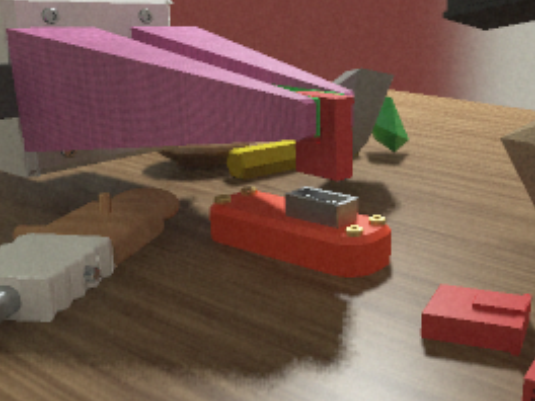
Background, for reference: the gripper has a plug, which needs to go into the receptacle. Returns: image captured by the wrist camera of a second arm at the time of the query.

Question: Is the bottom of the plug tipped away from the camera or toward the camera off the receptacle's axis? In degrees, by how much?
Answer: 1° toward
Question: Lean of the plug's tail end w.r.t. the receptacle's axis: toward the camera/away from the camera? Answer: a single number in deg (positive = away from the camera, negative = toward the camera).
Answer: +1
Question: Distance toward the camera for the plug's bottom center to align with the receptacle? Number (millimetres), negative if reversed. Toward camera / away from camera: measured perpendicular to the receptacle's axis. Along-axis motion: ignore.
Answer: -1
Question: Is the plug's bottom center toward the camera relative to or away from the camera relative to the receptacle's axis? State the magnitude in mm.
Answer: 1 mm toward
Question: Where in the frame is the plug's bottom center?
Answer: (324, 174)
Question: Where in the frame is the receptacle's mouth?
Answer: (321, 195)
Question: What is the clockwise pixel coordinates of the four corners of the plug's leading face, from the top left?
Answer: (296, 172), (312, 168), (352, 177), (336, 181)
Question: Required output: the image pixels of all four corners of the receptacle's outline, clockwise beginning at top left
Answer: (290, 193), (306, 187), (352, 197), (336, 203)
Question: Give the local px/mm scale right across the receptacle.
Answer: 3.4
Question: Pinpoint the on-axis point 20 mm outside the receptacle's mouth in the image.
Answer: (319, 130)
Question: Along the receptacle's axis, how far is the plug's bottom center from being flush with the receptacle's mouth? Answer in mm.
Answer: 7 mm
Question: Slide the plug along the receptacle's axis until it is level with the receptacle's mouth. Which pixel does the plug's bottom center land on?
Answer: (324, 196)
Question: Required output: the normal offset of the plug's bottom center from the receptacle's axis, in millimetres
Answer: 1
